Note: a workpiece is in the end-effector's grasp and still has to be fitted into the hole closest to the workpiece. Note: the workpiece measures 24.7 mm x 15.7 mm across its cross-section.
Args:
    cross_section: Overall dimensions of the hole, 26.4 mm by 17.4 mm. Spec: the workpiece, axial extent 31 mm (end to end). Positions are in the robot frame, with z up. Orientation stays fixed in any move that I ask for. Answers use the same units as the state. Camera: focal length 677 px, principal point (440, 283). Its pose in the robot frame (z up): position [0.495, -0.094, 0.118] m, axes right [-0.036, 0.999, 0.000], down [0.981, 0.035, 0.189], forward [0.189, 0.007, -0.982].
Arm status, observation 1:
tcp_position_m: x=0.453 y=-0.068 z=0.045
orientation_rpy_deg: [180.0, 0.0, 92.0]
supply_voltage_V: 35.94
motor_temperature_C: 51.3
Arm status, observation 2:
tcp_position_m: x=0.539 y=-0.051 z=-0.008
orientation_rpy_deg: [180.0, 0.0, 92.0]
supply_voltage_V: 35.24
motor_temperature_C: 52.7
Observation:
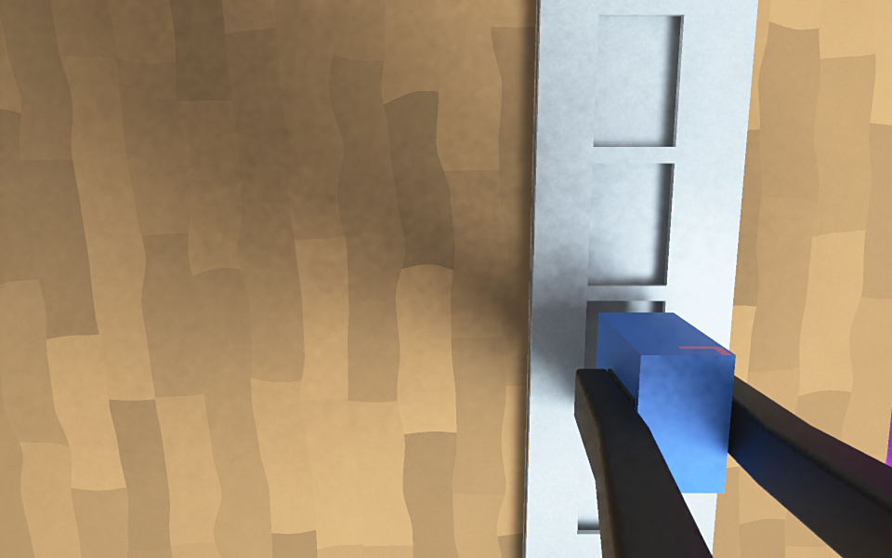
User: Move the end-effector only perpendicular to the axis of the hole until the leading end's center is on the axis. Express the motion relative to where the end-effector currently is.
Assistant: x=0.000 y=0.000 z=0.000
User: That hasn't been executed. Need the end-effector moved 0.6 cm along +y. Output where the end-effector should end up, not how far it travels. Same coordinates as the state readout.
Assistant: x=0.539 y=-0.045 z=-0.008
